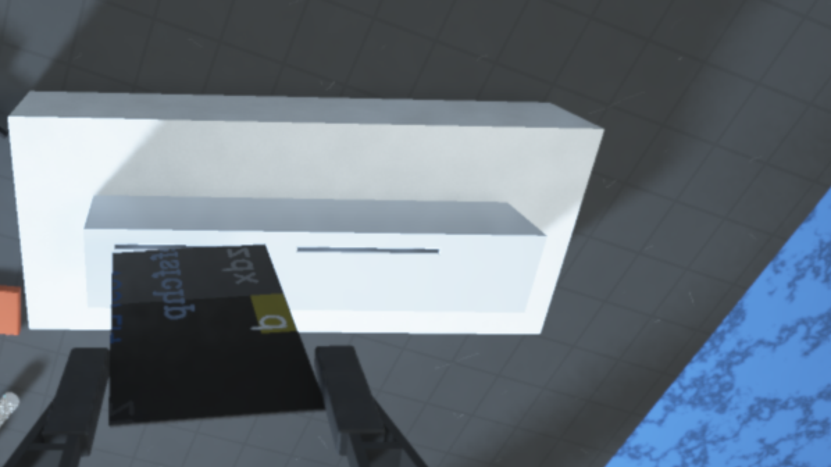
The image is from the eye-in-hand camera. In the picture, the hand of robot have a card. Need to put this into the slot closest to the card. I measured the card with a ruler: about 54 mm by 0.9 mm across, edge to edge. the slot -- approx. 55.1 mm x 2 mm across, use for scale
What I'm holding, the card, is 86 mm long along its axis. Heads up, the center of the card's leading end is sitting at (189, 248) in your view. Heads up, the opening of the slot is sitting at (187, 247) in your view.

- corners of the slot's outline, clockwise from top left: (115, 244), (259, 246), (258, 251), (116, 249)
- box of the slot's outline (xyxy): [115, 244, 259, 251]
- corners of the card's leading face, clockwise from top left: (115, 251), (261, 243), (261, 245), (116, 254)
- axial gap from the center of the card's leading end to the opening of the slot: 18.0 mm
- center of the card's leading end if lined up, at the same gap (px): (188, 269)
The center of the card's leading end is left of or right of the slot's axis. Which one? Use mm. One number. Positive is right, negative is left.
0.6
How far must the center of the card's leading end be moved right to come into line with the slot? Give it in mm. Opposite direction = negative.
-0.6
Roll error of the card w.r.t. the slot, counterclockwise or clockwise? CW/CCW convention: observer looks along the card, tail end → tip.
counterclockwise
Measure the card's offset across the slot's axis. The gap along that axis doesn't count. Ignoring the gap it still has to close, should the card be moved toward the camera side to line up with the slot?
No
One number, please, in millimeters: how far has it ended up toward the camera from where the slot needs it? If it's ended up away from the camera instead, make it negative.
+8.0 mm
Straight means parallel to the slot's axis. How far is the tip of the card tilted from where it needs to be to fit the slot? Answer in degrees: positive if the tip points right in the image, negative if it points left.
-4°
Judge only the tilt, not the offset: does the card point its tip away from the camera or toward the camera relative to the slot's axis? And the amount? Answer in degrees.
4 degrees toward
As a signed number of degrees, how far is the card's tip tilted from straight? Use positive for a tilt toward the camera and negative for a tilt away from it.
+4°
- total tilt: 5 degrees
